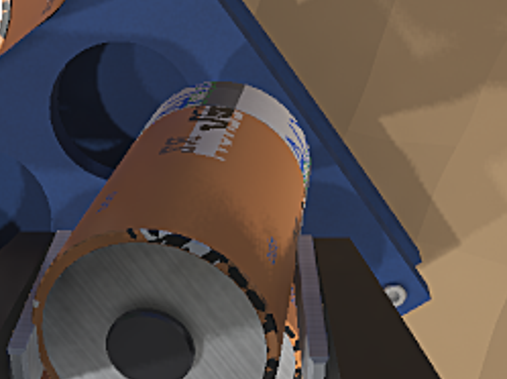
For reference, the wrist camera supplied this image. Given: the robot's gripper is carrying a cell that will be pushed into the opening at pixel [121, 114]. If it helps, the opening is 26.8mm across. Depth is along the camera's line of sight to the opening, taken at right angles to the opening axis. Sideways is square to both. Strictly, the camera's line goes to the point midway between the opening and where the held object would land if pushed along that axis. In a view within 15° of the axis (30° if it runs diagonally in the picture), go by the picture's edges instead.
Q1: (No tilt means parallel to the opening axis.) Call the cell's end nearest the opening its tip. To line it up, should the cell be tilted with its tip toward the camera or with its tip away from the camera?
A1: Tilt it 2° with its tip away from the camera.

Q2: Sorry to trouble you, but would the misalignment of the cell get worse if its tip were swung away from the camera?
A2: No

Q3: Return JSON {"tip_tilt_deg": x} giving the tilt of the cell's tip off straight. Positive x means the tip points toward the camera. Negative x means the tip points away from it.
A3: {"tip_tilt_deg": 2}

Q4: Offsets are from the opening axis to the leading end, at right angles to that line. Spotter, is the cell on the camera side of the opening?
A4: Yes

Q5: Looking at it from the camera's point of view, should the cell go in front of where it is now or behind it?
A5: behind

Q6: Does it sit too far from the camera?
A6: No.

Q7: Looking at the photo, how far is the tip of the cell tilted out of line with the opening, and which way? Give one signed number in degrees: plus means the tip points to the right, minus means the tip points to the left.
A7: 4°

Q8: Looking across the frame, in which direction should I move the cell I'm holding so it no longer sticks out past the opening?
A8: To the left.

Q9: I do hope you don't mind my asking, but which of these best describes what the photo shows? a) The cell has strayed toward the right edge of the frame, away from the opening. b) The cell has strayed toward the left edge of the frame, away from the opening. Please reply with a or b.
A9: a
